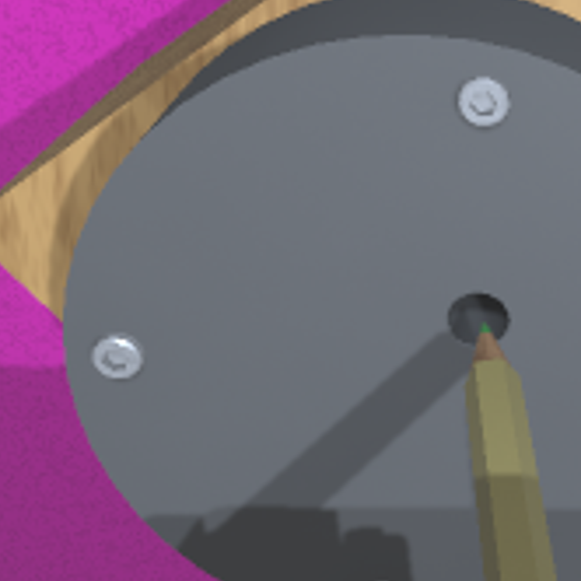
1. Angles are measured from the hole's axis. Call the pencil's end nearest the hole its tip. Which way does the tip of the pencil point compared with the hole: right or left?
Left
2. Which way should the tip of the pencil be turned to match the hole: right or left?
Right
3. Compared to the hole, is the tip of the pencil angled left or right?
Left.
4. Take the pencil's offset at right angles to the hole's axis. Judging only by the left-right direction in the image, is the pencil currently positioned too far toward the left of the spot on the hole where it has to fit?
No
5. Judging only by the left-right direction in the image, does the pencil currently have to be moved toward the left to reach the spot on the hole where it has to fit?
Yes
